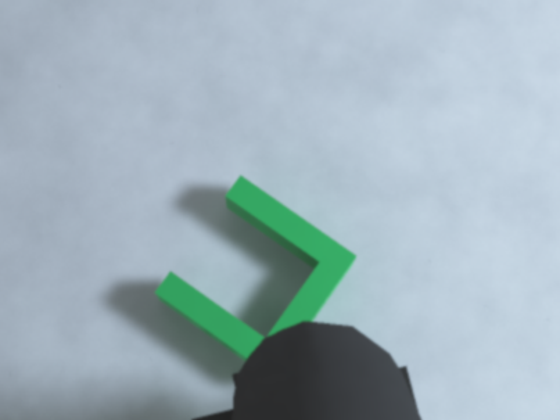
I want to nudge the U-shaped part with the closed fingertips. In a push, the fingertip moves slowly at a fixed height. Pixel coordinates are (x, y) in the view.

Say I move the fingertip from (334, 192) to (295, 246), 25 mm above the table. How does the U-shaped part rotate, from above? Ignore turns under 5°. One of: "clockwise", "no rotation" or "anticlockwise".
no rotation

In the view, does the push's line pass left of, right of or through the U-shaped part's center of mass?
Through it

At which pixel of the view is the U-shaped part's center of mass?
(267, 286)
